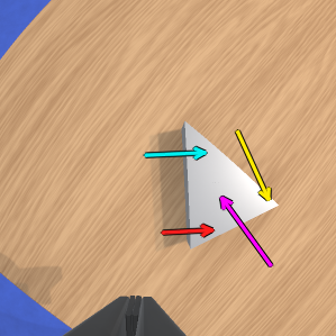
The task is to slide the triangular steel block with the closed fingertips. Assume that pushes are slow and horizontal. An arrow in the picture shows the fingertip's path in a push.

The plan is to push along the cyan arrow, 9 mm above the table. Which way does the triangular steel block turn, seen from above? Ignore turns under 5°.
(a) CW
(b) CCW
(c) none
a
